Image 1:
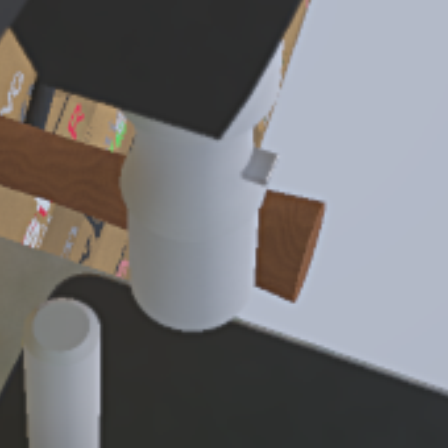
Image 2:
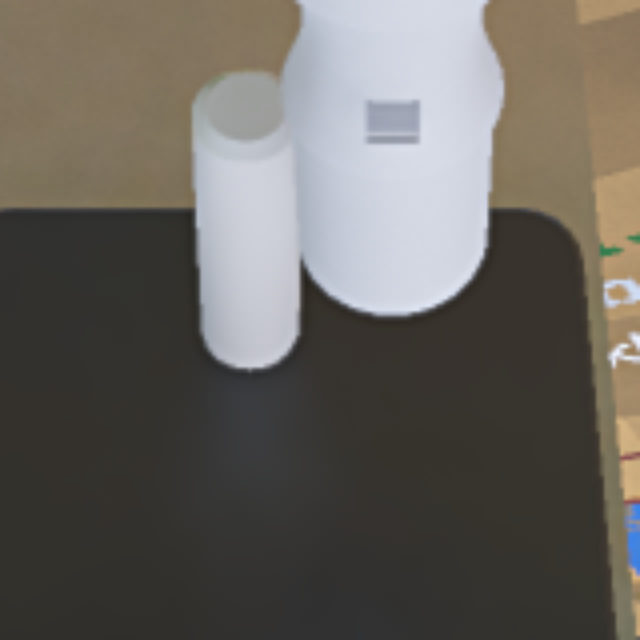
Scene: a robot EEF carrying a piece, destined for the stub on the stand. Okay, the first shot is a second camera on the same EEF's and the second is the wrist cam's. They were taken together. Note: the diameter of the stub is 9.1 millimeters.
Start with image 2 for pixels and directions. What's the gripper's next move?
Swing the piece's rear end 2 degrees to the right, pivoting on its leading end. Move the piece 12.0 mm to the left and 11.7 mm further from the camera. Then push it straight on.
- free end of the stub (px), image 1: (61, 326)
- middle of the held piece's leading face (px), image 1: (192, 277)
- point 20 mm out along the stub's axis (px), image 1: (58, 225)
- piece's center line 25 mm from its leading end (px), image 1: (193, 150)
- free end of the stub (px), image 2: (246, 106)
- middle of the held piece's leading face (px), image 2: (392, 232)
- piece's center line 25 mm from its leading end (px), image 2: (392, 41)
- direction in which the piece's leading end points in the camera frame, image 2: [0.00, 0.69, 0.72]
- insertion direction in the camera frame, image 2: [-0.04, 0.66, 0.75]
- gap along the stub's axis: 0.5 mm
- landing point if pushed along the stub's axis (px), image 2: (391, 235)
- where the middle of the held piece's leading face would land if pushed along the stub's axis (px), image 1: (191, 279)
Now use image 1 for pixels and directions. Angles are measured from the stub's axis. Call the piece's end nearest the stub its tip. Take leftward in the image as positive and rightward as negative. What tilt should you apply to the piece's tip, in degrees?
2°
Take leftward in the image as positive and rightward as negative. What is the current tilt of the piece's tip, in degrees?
-2°
